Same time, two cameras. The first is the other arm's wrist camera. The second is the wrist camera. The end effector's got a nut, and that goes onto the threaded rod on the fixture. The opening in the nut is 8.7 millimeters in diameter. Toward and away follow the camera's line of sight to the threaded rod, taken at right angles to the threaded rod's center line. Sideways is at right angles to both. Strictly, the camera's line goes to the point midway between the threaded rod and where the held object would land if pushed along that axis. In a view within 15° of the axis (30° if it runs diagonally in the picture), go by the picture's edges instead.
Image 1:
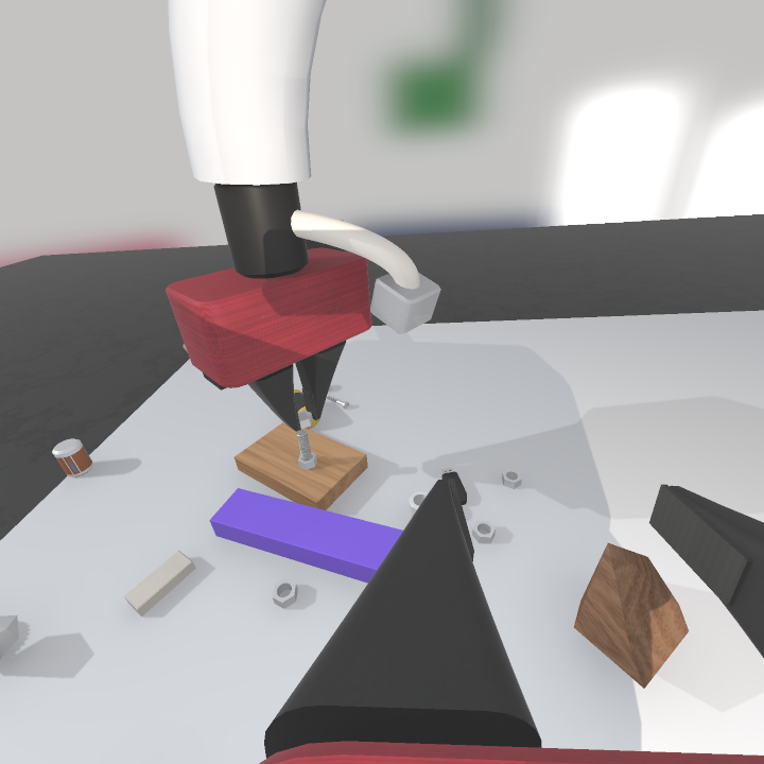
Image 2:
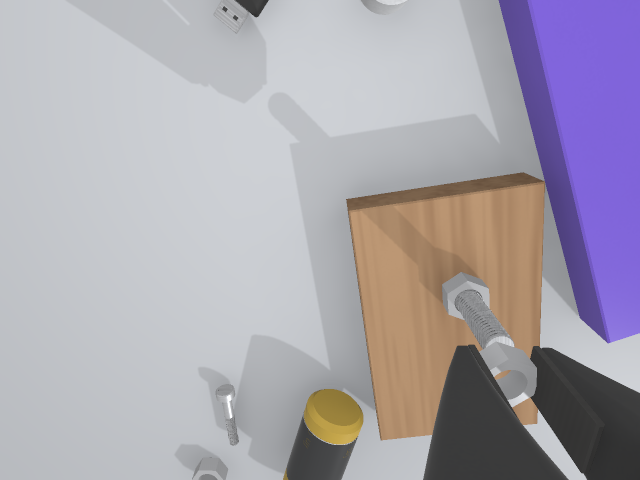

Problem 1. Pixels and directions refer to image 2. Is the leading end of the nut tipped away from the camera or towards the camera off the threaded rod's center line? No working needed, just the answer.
Towards
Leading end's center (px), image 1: [303, 423]
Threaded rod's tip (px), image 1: [301, 432]
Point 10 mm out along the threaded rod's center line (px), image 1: [299, 421]
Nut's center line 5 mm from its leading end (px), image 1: [302, 417]
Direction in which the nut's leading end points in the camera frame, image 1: [0.11, 0.85, 0.52]
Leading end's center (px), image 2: [495, 365]
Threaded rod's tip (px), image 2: [499, 348]
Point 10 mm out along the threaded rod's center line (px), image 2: [516, 373]
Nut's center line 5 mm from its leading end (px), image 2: [504, 379]
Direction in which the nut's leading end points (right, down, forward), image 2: [-0.02, -0.37, 0.93]
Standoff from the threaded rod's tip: 6.5 mm
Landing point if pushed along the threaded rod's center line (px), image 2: [485, 349]
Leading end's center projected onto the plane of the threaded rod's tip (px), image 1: [305, 430]
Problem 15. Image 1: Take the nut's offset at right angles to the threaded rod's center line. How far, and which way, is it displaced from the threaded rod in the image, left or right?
2.9 mm right
